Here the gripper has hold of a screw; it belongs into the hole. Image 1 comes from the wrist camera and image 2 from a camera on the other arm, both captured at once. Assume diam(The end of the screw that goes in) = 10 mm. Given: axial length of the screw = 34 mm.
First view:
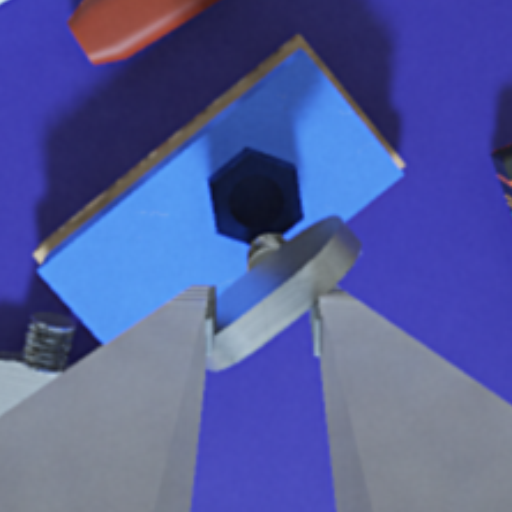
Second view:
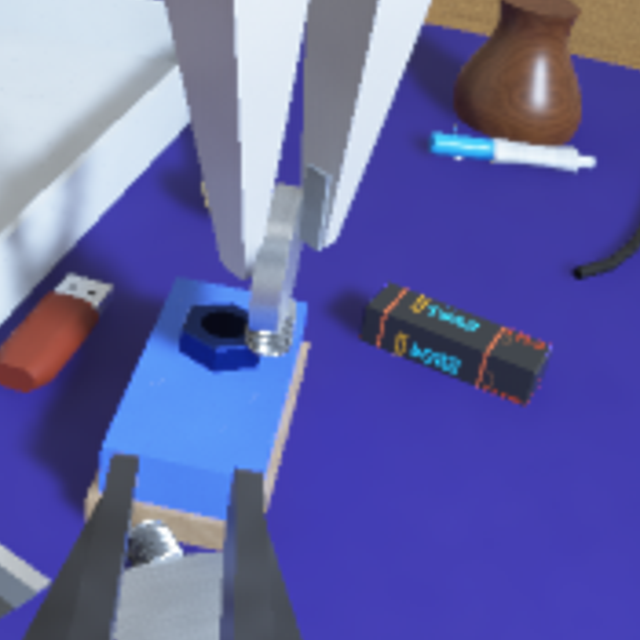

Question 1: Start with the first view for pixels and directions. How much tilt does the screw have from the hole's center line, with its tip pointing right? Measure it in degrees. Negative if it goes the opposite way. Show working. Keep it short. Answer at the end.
Tip at (271, 257)
30 mm back along its center line: (273, 306)
If it were straight, that would be at (285, 303)
The difference has a component of 12.2 px left
At about 5.99 px/mm, that's 12.2 / 5.99 = 2.0 mm
Its rear end leans asin(2.0 / 30) = 4° that way, so its tip points right
Answer: +4

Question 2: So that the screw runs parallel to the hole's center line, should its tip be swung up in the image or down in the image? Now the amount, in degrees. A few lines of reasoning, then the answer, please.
Tip at (271, 257)
30 mm back along its center line: (273, 306)
If it were straight, that would be at (285, 303)
The difference has a component of 2.4 px down in the image
At about 5.75 px/mm, that's 2.4 / 5.75 = 0.4 mm
Its rear end leans asin(0.4 / 30) = 1° that way, so its tip points up in the image
Answer: 1° down

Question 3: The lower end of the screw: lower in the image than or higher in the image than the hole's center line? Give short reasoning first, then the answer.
Tip at (271, 257), hole at (256, 202)
Gap along the axis ≈ 0.5 mm
Pushed straight in, it lands at (271, 256)
Its miss has a component of 55.1 px down in the image
Scale that way ≈ 5.03 px/mm
Offset = 55.1 / 5.03 = 11.0 mm
Answer: lower

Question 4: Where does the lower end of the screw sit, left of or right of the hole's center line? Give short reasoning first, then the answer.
Tip at (271, 257), hole at (256, 202)
Gap along the axis ≈ 0.5 mm
Pushed straight in, it lands at (271, 256)
Its miss has a component of 15.2 px right
Scale that way ≈ 5.17 px/mm
Offset = 15.2 / 5.17 = 2.9 mm
Answer: right
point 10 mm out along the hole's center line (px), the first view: (260, 213)
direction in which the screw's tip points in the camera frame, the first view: [0.00, -0.19, 0.98]
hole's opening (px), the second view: (225, 324)
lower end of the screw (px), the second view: (269, 344)
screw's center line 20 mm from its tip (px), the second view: (278, 266)
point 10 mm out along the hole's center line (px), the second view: (230, 285)
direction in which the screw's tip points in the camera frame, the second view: [0.00, 0.74, 0.68]
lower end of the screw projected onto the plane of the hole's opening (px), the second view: (268, 345)

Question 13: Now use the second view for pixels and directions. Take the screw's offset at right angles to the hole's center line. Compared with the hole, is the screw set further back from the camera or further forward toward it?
Further forward
